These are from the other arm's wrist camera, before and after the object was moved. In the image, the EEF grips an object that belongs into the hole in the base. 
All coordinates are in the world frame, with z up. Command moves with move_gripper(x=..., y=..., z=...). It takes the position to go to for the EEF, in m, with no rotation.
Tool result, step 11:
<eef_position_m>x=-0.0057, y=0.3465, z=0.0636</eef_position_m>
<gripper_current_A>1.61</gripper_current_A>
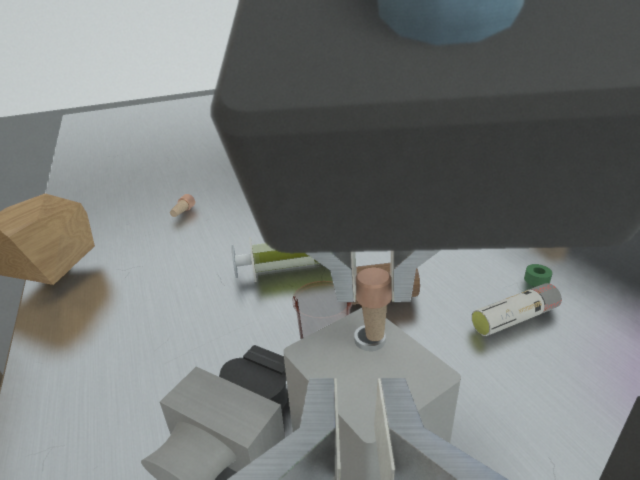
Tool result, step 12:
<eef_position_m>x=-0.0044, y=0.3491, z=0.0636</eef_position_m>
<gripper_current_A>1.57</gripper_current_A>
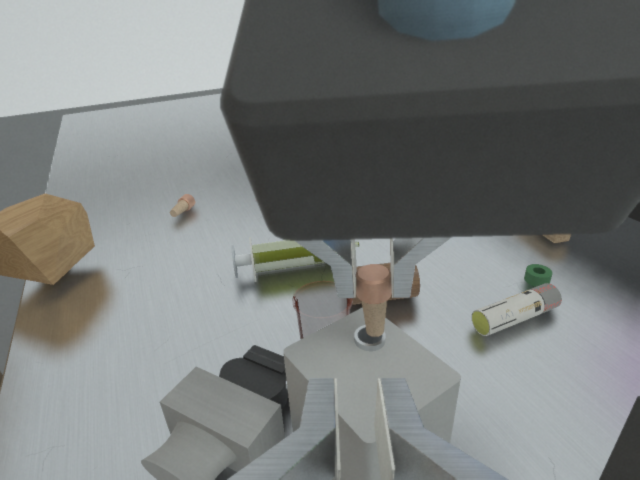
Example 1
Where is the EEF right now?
x=-0.0044, y=0.3491, z=0.0636

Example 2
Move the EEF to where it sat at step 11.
move_gripper(x=-0.0057, y=0.3465, z=0.0636)
